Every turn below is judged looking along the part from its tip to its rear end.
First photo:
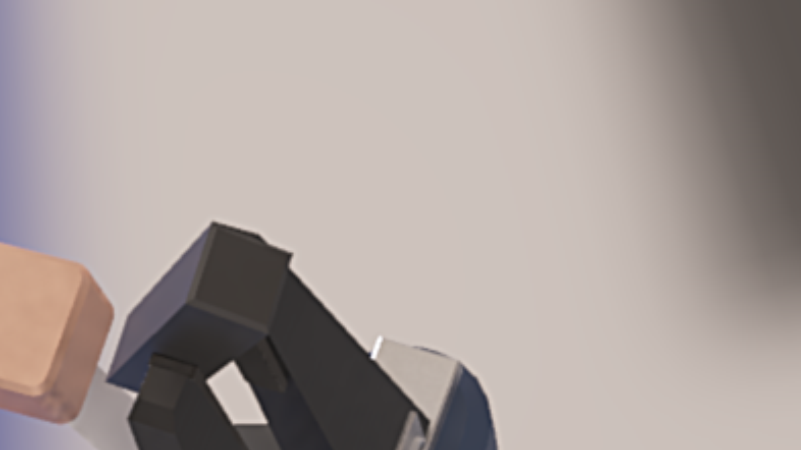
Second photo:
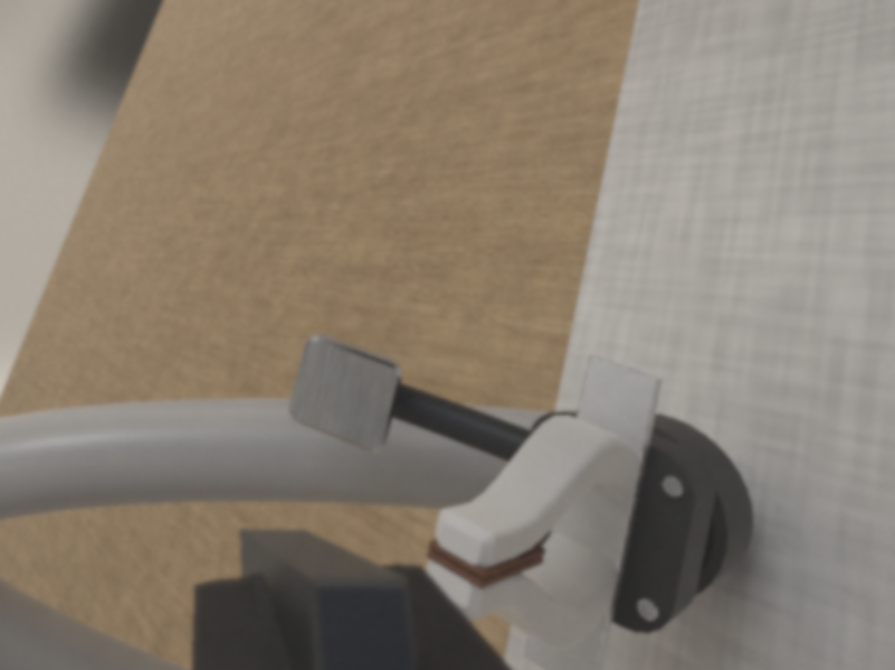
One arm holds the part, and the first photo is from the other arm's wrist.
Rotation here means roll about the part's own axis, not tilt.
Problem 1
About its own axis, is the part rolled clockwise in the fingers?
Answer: no
